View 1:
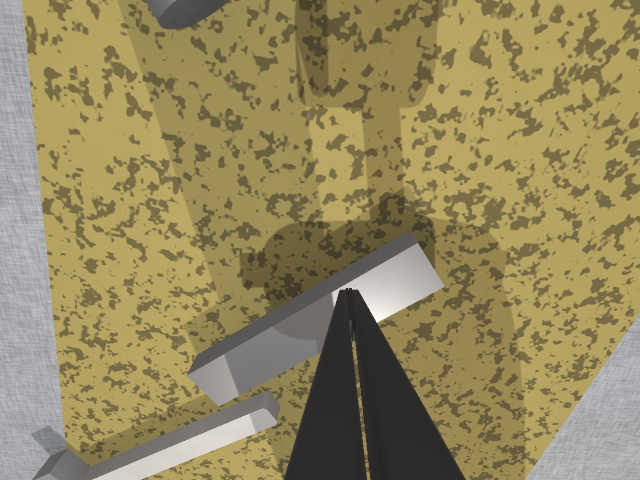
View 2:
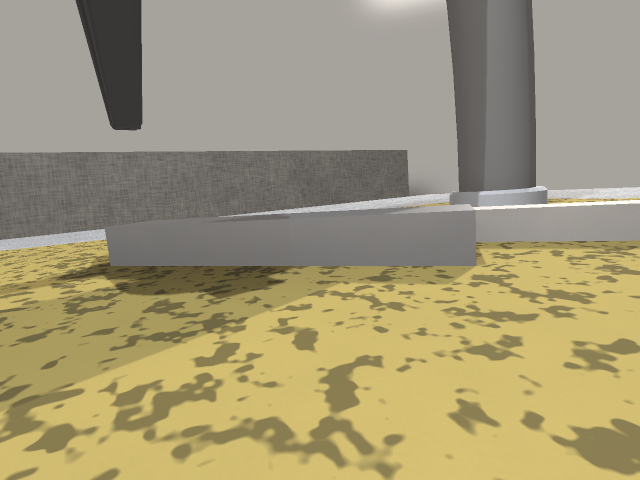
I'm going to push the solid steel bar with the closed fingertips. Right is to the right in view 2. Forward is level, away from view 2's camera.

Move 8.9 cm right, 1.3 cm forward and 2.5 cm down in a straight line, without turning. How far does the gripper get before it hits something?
All the way
